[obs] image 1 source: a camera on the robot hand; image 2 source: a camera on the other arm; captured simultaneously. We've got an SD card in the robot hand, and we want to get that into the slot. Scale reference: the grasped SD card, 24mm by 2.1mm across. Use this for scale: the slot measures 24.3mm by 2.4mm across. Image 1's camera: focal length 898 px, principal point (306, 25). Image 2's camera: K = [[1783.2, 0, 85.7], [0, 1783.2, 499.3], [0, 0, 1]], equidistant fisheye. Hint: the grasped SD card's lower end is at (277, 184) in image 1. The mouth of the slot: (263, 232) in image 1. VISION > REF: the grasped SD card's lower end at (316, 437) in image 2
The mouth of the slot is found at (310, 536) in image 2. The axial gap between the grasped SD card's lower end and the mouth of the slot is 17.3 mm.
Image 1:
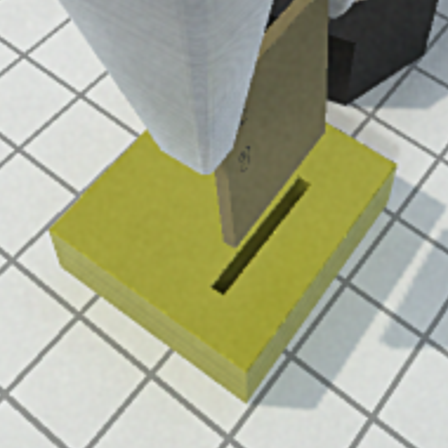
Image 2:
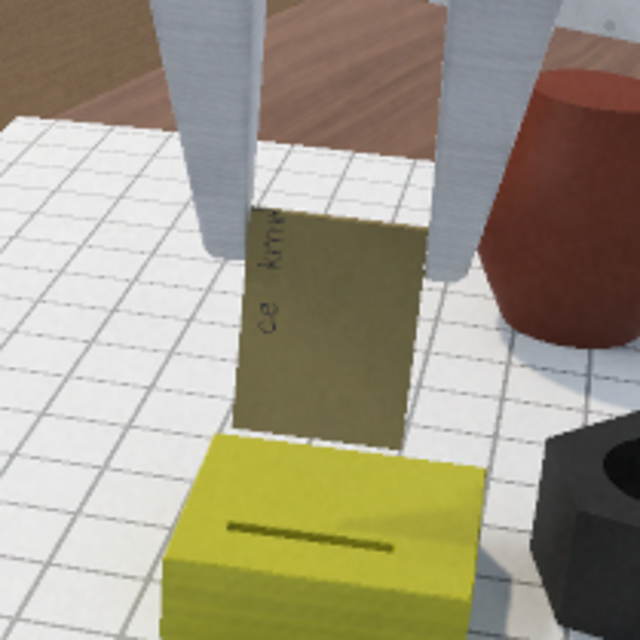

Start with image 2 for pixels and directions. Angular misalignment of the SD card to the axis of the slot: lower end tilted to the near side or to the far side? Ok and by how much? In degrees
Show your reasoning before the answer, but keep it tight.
If it were straight, the SD card would be seen about 62° from end-on
It's seen about 67° from end-on
Its back end leans 67 - 62 = 5° to the far side, so its lower end points to the near side
Answer: Near side, 5°
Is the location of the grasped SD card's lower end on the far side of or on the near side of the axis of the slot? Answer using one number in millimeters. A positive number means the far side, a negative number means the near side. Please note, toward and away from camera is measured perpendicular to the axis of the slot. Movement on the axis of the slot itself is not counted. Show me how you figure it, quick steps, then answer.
Image 2: lower end at (316, 437), slot at (310, 536)
Image 1: lower end at (277, 184), slot at (263, 232)
Let g be the gap along the axis, d the offset away from image 2's camera, and s the offset to the right in image 2
s ≈ -0.3 mm
In image 2 it looks 13.9 mm out along the axis: 0.86 g + 0.51 d = 13.9
In image 1 it looks 1.6 mm across the axis (right is positive): -0.89 d + 0.46 s = 1.6
Solving: g = 17.3 mm, d = -2.0 mm
Answer: -2.0
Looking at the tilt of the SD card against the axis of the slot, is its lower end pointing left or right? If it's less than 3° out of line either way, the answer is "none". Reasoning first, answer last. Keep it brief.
Lower end at (316, 437)
30 mm back along its center line: (338, 231)
If it were straight, that would be at (332, 237)
The difference has a component of 5.8 px right
At about 7.51 px/mm, that's 5.8 / 7.51 = 0.8 mm
Its back end leans asin(0.8 / 30) = 2° that way, so its lower end points left
Answer: none
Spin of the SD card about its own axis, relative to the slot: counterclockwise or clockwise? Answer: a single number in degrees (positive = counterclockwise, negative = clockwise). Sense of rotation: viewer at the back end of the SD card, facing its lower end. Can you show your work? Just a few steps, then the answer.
Across its lower end, its midline runs from (232, 426) to (401, 448)
Matched to the slot, that would run from (232, 425) to (401, 449)
So it's rolled about 2° counterclockwise
Answer: 2
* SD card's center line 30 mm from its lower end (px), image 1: (271, 46)
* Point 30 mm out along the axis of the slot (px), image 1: (268, 129)
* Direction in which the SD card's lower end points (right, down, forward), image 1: [0.00, 0.69, 0.72]
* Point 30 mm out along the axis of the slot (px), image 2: (325, 349)
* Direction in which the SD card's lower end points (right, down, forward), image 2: [-0.05, 0.90, 0.43]
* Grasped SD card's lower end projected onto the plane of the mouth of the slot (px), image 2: (308, 543)
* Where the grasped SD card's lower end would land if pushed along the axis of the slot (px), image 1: (273, 239)
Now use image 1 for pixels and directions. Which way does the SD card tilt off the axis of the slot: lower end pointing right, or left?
Right
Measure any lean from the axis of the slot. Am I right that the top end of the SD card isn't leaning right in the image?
Yes
